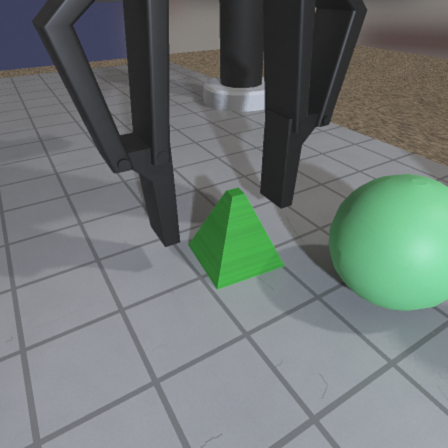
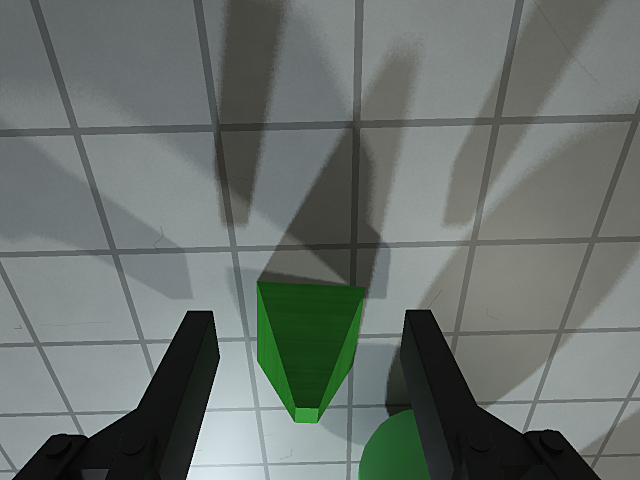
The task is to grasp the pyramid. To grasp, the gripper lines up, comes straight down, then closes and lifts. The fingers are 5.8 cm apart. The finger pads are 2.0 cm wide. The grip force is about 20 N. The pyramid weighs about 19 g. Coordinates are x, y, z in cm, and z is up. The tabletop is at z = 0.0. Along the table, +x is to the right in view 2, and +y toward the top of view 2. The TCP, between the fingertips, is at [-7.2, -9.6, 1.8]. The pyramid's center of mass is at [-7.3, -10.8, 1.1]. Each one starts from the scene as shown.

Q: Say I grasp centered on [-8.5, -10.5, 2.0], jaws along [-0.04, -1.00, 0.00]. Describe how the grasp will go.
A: It's held firmly, and lifts cleanly.

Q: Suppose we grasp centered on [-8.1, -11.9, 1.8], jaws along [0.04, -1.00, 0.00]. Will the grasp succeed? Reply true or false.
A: true

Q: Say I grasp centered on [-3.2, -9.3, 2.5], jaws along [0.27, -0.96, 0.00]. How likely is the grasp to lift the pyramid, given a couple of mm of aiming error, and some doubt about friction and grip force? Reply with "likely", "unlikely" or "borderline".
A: unlikely

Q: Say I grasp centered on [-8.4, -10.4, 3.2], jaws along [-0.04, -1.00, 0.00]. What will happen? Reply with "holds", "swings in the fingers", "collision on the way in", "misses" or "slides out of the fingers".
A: holds

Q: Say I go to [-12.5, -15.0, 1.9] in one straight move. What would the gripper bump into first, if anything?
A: The pyramid

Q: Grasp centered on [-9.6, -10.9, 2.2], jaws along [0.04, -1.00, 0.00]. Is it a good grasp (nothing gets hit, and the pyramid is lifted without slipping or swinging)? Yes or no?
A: No
